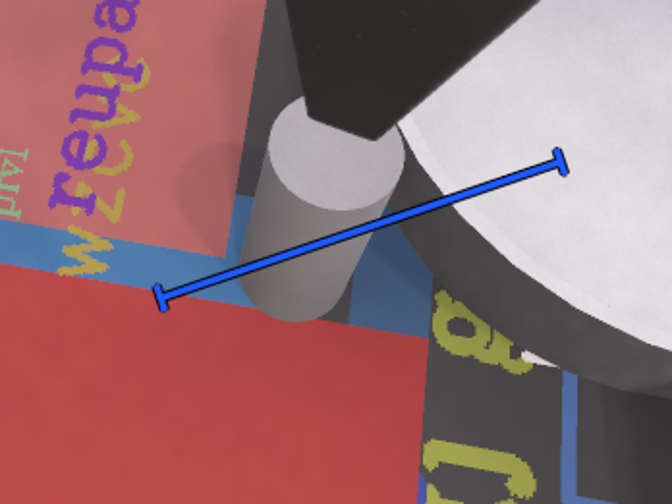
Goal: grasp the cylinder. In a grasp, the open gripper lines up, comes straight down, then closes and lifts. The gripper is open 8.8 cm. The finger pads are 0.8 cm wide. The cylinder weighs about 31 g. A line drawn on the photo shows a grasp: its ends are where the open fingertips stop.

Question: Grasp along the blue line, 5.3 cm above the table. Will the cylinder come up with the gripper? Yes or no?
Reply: No
